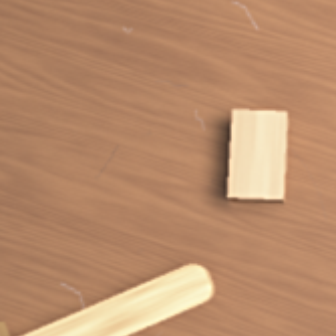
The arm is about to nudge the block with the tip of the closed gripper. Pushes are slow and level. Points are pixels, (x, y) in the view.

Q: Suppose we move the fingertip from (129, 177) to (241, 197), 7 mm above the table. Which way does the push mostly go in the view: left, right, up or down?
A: right

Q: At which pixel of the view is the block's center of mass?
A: (259, 157)

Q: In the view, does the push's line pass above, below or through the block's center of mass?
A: Below it

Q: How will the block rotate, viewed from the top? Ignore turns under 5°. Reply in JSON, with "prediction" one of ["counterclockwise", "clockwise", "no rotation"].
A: {"prediction": "counterclockwise"}
